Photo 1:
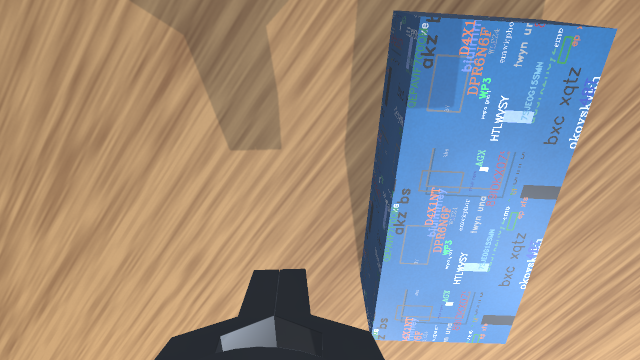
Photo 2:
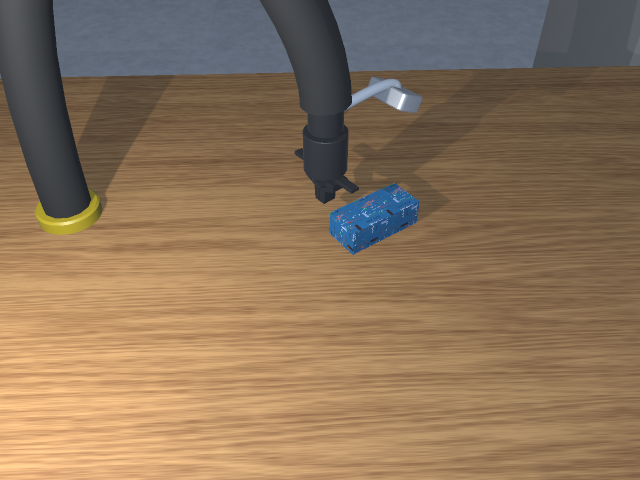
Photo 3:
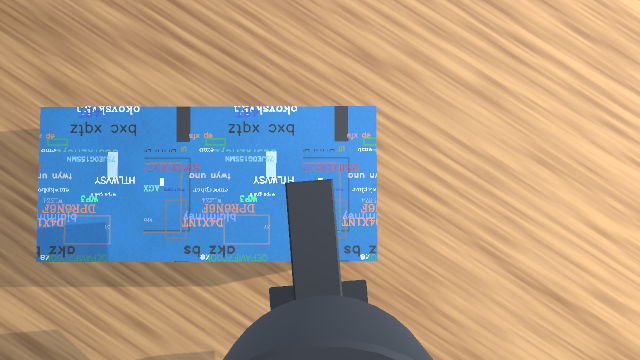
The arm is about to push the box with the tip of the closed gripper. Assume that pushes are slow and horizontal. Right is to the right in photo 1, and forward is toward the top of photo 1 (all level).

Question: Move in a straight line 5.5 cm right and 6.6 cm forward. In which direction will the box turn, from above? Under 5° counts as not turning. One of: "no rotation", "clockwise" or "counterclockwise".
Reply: clockwise

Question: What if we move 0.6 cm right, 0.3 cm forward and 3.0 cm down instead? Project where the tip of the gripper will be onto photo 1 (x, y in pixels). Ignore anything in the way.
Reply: [298, 240]

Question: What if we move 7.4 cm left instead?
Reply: [85, 293]

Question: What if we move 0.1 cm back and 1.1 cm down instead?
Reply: [283, 274]
